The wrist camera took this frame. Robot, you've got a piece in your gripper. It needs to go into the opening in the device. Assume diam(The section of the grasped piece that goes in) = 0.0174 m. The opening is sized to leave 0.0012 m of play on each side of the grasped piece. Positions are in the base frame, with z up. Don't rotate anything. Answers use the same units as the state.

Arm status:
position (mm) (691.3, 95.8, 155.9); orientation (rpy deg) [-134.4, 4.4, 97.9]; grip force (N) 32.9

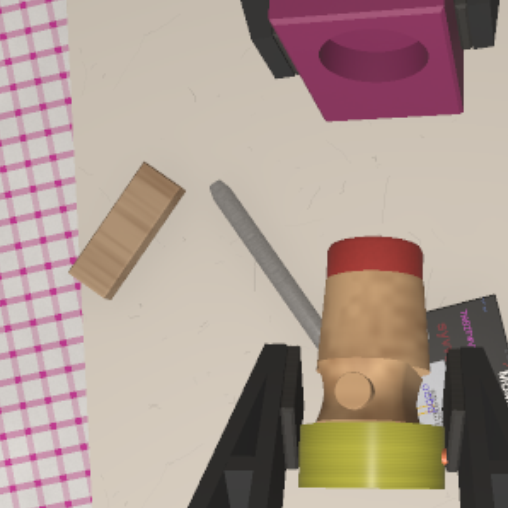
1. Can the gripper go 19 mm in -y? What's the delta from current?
(0.0, -19.0, 0.0)
